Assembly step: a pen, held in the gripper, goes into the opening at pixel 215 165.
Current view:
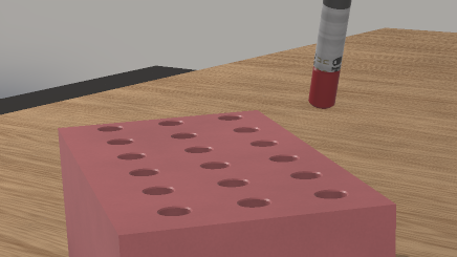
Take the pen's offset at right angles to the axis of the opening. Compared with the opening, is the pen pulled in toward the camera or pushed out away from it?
Pushed out
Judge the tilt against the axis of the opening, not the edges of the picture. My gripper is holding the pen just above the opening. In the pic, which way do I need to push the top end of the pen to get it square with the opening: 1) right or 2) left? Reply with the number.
2
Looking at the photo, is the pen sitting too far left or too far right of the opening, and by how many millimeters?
Too far right, 39 mm
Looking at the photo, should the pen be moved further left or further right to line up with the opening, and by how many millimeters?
Further left, 39 mm
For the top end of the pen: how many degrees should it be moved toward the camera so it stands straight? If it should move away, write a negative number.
-15°
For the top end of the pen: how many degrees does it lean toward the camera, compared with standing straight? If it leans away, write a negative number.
+15°
